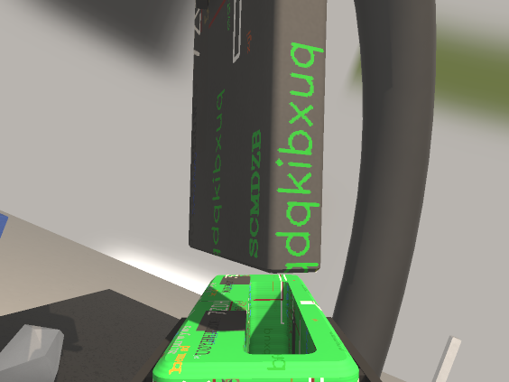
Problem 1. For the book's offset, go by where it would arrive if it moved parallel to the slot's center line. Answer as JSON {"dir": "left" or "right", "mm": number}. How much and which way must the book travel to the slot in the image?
{"dir": "right", "mm": 10.4}
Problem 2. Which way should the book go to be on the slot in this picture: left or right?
right
